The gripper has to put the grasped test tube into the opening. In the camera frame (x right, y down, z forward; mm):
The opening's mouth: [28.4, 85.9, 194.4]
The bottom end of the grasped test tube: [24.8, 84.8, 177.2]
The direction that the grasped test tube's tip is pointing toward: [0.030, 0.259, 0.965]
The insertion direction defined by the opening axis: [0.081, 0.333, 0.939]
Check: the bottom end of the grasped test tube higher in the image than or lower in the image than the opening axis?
lower
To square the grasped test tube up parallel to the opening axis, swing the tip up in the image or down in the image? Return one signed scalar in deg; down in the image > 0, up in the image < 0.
5
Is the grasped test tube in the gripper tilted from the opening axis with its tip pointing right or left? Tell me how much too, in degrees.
left, 3°
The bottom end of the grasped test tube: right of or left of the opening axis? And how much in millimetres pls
left, 2.2 mm
